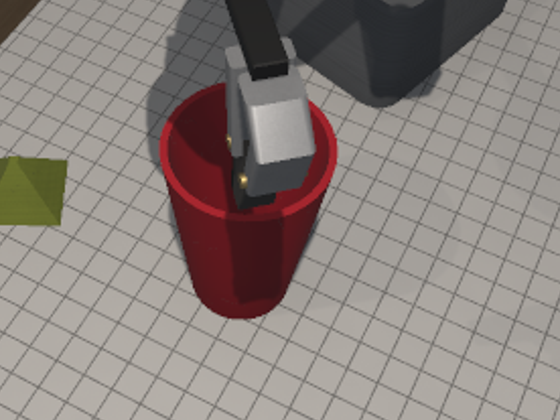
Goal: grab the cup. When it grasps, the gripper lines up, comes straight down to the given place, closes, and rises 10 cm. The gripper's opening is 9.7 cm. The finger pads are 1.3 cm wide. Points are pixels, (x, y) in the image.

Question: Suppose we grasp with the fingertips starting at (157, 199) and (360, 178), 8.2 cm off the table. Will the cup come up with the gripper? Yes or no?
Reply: Yes
